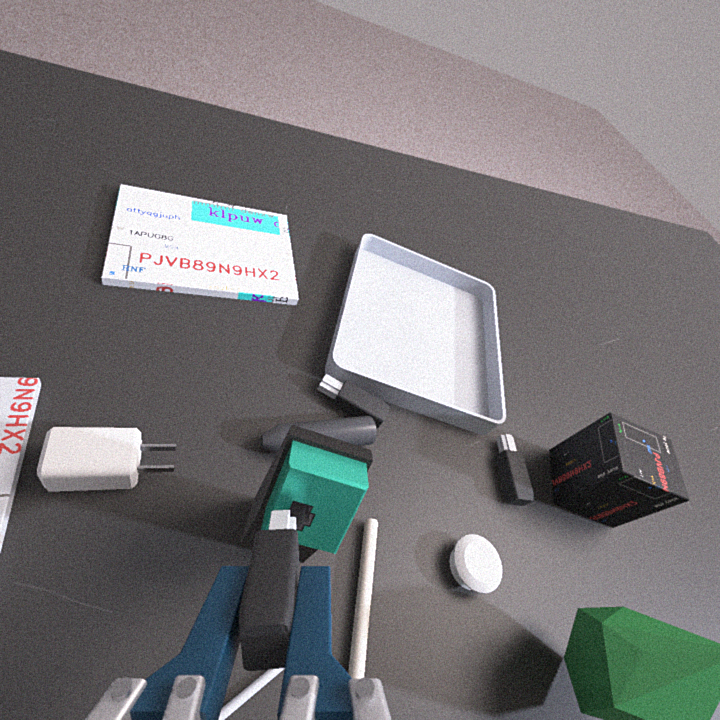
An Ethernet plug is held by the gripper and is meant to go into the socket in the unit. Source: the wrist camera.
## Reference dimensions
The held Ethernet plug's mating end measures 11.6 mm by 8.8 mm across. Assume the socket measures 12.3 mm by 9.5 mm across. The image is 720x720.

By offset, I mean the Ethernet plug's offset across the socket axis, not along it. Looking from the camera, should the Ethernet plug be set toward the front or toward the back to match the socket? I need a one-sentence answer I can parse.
It should be set toward the back.

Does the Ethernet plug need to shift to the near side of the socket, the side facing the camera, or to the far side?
far

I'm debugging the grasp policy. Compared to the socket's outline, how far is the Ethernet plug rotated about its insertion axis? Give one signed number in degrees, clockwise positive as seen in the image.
-22°

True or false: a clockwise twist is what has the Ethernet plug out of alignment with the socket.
False

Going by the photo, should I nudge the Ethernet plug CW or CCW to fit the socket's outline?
Nudge it 22° CW.

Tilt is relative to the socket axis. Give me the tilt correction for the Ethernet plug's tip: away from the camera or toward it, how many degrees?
Toward the camera, 6°

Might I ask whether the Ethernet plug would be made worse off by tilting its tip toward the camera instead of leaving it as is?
No

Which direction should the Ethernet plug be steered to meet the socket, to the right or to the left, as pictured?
It should be steered to the right.

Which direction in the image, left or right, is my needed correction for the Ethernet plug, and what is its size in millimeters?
Right, 6.0 mm

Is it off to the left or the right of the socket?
left
